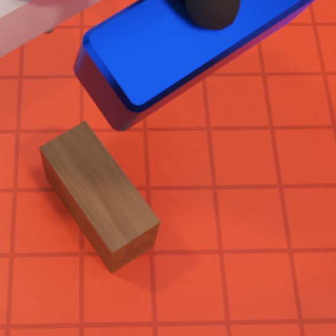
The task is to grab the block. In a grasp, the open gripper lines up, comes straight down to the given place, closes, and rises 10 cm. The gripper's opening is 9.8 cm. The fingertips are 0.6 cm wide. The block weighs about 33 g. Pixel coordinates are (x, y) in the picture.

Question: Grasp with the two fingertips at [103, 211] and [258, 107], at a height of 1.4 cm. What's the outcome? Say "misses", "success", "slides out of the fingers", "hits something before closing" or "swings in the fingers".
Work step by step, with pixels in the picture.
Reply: Way in: a finger hits the block at [106, 199].
Answer: hits something before closing
